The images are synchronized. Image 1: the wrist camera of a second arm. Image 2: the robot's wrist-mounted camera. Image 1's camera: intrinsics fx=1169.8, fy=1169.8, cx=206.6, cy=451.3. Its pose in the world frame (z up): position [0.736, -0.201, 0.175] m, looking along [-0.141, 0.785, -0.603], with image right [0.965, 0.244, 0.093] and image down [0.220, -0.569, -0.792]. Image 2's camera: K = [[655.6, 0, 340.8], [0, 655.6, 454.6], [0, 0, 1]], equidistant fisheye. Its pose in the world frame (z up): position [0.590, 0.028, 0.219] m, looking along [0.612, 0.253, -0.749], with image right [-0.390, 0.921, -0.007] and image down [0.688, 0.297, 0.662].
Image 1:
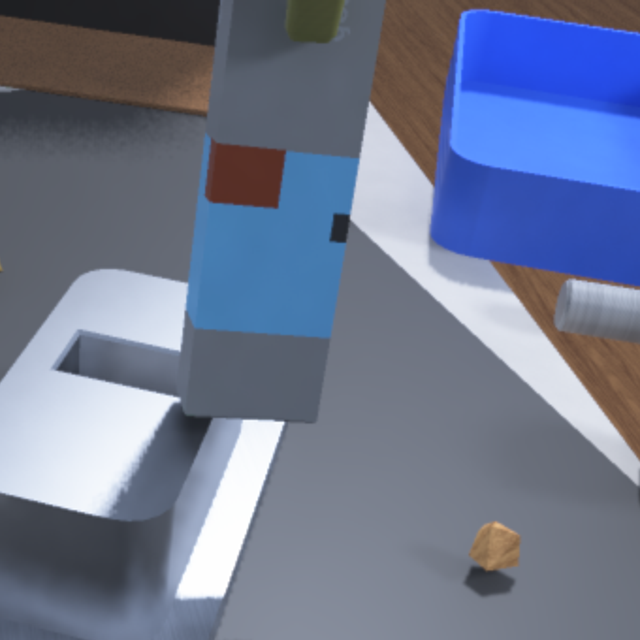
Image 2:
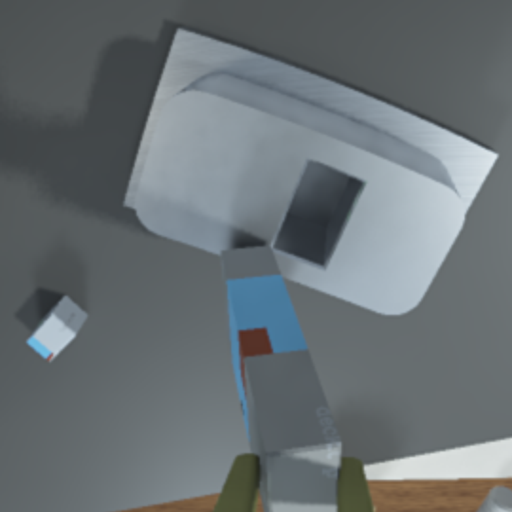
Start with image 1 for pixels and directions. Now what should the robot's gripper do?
Swing the gripped item's tail end 15° towards the camera, pivoting on its leading end. Twist it 21° clockwise, as seen from its tail end. Move the gripped item 30.3 mm left and 19.9 mm away from the camera. Then guide it straight in.

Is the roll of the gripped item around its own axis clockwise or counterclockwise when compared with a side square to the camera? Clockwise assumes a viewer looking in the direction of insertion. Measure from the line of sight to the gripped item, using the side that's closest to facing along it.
counterclockwise
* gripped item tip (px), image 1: (244, 408)
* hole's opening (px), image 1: (130, 363)
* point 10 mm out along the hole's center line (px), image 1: (132, 330)
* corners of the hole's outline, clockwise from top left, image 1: (80, 331), (203, 358), (184, 396), (55, 368)
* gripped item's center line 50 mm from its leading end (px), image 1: (272, 208)
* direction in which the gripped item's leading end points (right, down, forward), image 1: [-0.12, 0.92, 0.38]
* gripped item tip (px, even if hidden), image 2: (247, 287)
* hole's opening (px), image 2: (316, 216)
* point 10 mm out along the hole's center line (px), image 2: (315, 226)
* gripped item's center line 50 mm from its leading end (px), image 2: (269, 369)
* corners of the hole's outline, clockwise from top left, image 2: (308, 161), (363, 182), (323, 267), (272, 248)
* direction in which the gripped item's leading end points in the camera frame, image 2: [-0.24, -0.69, 0.68]
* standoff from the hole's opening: 3.1 mm
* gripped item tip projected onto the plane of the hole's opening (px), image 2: (248, 283)
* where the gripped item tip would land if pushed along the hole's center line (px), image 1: (243, 418)

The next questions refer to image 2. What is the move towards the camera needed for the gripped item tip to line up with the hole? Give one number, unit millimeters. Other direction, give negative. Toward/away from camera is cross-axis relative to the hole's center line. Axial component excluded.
31.1

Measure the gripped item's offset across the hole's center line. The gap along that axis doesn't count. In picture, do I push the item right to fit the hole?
Yes
